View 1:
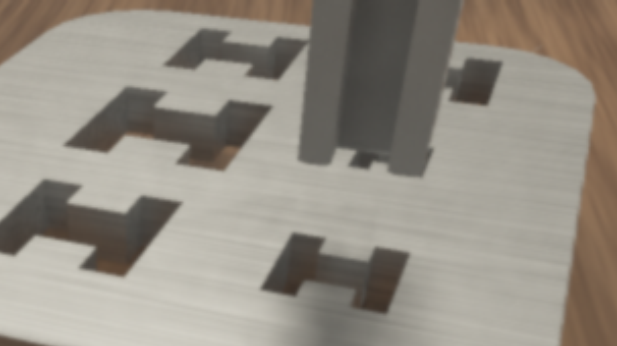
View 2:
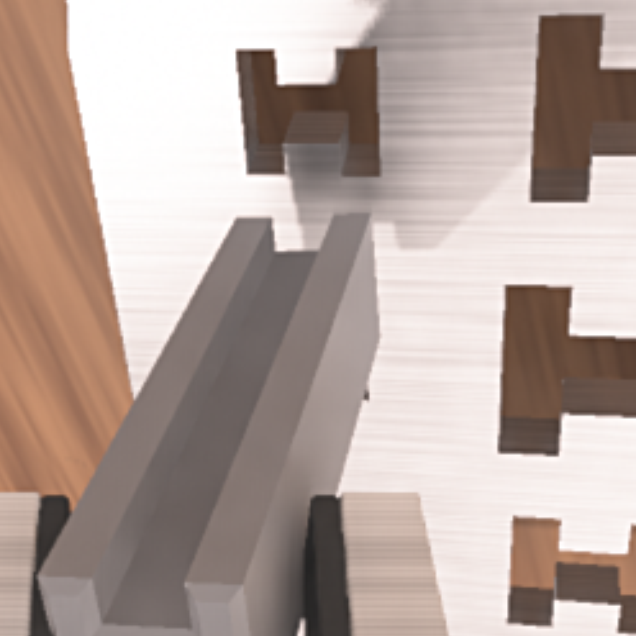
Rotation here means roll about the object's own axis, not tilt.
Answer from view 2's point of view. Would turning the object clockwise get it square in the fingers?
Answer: yes
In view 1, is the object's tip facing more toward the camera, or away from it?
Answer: away
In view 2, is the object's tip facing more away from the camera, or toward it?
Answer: away
